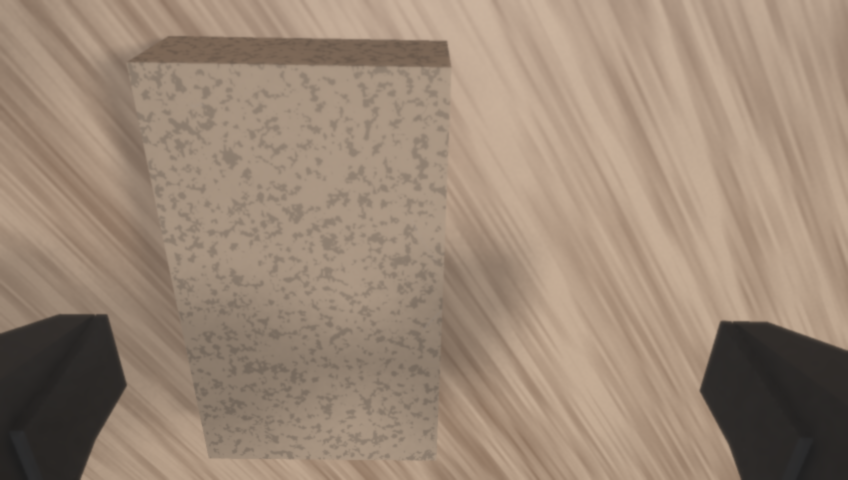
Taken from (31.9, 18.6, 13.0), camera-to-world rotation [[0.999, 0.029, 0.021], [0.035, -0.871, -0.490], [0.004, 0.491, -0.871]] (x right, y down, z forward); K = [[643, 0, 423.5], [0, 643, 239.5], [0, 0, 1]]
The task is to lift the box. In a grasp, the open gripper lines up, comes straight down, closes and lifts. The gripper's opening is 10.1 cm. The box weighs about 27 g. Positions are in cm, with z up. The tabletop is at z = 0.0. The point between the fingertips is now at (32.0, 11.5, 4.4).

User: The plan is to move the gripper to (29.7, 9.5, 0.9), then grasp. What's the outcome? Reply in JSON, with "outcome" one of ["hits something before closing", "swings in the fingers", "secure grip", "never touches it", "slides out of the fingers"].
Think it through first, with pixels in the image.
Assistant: Open fingertips: (97, 317) and (531, 322)
Their height above the table: 0.9 cm
Way in: clear.
The fingers overlap it by 1.2 cm from their tips.
Width at the pads: 5.4 cm
Once gripped, the pads press on it head-on.
Weight: about 27 g
Center of mass: (316, 270), 1.5 cm horizontally from the middle of where it's gripped
The pads can hold that.
Answer: {"outcome": "secure grip"}
